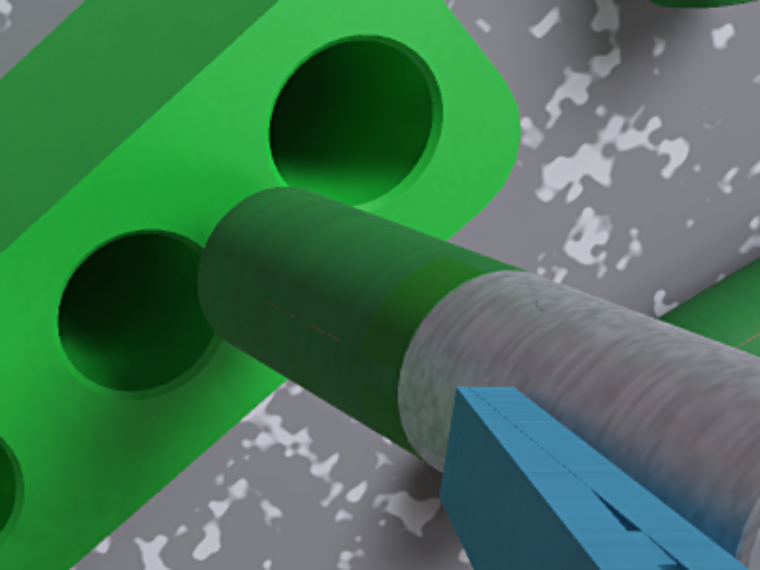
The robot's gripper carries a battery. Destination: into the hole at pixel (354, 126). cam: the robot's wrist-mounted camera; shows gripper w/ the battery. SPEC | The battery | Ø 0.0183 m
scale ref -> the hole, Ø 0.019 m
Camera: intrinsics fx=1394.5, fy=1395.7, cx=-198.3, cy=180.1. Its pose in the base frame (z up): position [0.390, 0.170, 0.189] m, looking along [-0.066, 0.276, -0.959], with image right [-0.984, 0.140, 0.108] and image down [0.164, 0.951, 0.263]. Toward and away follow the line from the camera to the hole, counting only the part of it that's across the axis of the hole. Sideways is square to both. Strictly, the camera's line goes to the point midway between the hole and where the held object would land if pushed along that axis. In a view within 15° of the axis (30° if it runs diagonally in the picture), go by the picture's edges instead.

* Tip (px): [273, 269]
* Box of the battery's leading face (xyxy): [195, 186, 349, 351]
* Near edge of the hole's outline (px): [287, 85]
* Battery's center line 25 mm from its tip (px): [430, 345]
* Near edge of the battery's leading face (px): [209, 232]
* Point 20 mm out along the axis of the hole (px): [455, 173]
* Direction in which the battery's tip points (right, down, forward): [-0.24, -0.21, 0.95]
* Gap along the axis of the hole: 8.5 mm
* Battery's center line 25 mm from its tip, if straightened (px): [395, 360]
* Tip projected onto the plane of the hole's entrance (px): [240, 244]
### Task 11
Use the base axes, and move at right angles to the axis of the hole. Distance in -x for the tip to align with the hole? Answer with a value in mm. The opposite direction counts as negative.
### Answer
13.7
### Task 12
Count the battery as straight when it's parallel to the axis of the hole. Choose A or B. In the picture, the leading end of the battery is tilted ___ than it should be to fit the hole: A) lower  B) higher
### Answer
A
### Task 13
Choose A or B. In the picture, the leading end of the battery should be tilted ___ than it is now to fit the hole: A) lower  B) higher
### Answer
B
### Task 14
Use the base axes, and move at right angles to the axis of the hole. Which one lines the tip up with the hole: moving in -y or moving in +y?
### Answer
-y
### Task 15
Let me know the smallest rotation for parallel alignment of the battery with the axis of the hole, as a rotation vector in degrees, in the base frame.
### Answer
[-2, 8, 0]
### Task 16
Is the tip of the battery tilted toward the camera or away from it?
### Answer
toward
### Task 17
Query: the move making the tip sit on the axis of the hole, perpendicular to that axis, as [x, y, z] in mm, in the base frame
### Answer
[-13.7, -11.5, 0.0]
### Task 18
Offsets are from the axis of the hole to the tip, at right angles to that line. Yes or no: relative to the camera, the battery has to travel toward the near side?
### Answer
No
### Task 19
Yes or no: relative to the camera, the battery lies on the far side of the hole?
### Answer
No
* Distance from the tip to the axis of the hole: 17.9 mm
